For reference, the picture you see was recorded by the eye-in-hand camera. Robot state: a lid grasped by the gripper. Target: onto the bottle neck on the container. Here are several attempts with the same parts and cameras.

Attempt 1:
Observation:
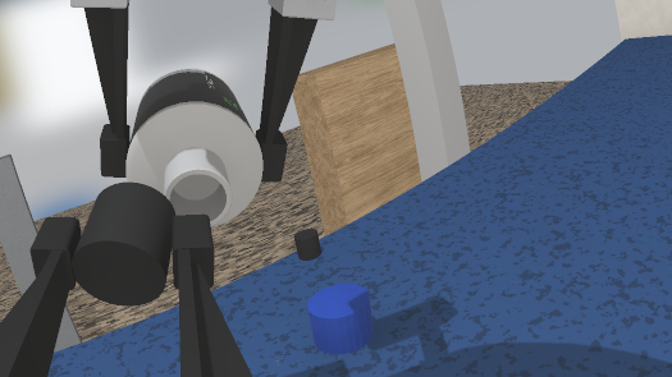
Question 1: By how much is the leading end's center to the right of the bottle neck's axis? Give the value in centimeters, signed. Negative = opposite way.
-1.79
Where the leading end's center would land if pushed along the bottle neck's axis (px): (136, 202)

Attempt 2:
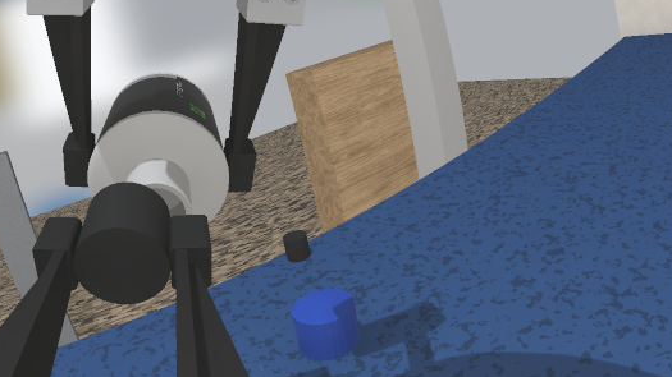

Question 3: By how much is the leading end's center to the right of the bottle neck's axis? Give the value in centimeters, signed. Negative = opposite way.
-0.75
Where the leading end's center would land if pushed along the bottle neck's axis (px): (129, 214)

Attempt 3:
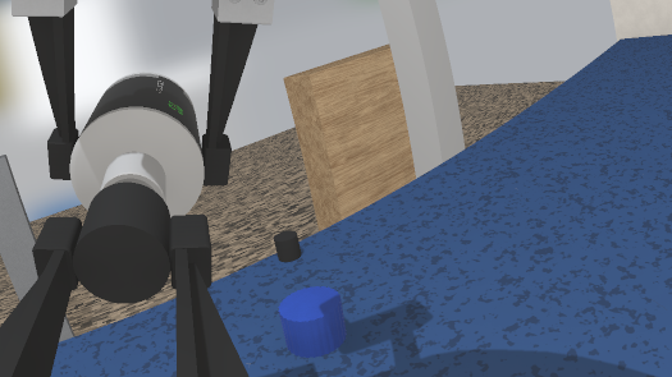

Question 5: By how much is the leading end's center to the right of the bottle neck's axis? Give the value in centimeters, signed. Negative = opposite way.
0.00
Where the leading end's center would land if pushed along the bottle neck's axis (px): (131, 203)

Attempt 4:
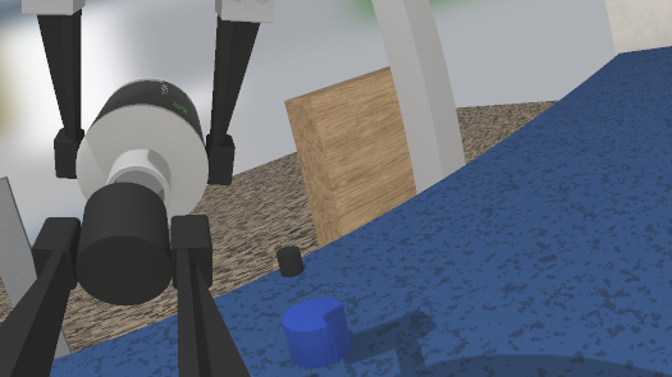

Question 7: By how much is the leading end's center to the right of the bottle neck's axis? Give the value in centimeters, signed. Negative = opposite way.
-0.22
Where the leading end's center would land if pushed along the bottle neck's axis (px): (129, 199)

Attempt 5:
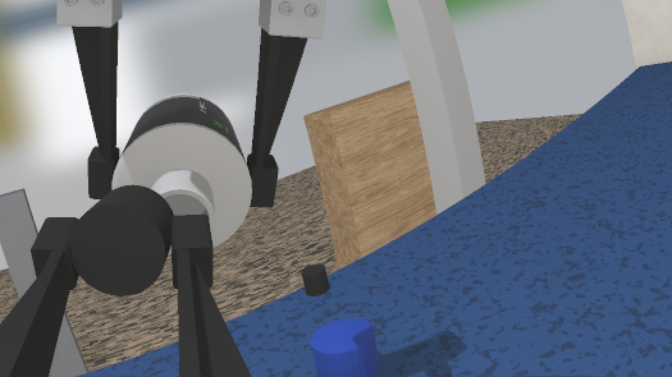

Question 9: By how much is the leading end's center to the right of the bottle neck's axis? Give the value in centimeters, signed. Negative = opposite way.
-1.25
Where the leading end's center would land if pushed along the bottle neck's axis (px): (135, 221)

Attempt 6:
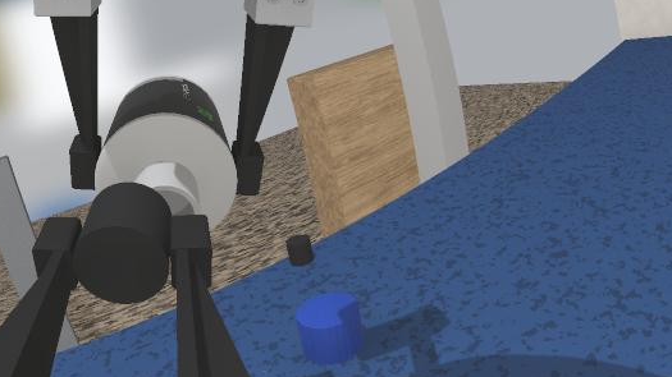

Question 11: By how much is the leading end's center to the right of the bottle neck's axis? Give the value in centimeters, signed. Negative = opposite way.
-0.94
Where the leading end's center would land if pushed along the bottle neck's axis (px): (130, 217)

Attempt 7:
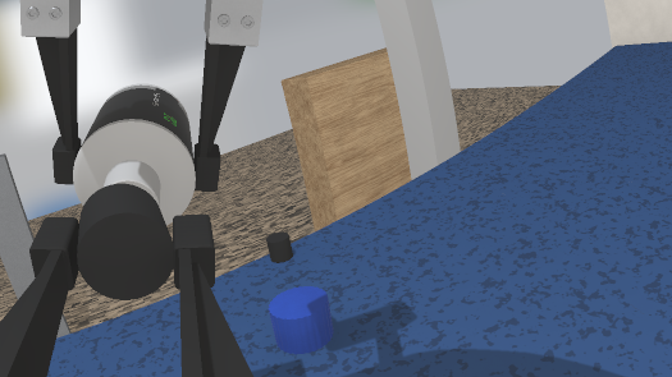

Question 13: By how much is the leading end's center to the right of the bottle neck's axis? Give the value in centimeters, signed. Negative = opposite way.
-0.15
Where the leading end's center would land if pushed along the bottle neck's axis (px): (127, 187)
